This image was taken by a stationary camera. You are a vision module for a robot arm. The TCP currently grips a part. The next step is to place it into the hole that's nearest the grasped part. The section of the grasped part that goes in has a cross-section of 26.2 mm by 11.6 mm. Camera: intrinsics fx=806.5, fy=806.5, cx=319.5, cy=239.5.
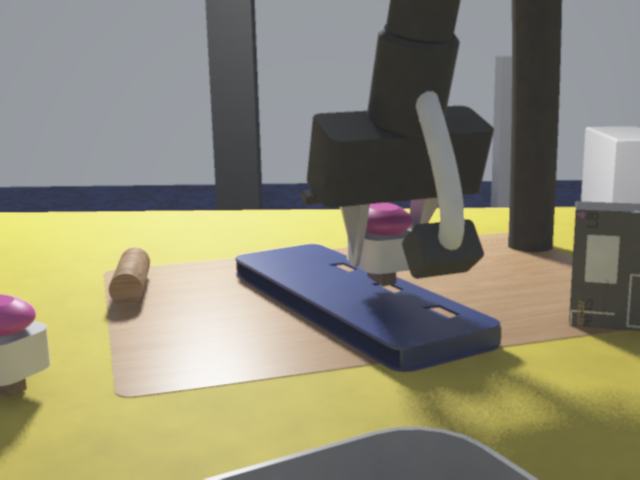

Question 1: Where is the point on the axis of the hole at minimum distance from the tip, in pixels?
[388, 276]
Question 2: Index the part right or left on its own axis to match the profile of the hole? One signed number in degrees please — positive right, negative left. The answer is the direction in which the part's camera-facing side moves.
9
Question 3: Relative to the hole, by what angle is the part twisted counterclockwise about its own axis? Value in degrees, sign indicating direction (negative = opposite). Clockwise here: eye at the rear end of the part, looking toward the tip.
-9
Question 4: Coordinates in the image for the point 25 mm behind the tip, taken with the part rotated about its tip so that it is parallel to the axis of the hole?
[382, 245]
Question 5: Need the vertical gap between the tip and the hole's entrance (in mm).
7.9
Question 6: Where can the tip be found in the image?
[382, 281]
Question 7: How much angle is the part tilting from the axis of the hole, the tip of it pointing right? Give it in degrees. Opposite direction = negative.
0
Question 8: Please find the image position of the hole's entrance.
[388, 286]
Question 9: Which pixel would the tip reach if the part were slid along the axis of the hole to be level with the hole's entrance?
[382, 291]
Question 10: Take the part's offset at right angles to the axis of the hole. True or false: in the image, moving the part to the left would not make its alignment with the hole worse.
False
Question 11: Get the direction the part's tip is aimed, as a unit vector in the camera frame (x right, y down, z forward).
[0.02, 0.97, 0.24]
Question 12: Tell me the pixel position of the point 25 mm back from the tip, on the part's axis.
[382, 245]
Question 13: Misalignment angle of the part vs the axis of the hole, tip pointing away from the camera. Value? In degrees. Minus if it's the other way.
0
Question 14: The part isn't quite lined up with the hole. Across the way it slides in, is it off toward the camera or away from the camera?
toward
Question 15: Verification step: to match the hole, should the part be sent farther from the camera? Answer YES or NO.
YES
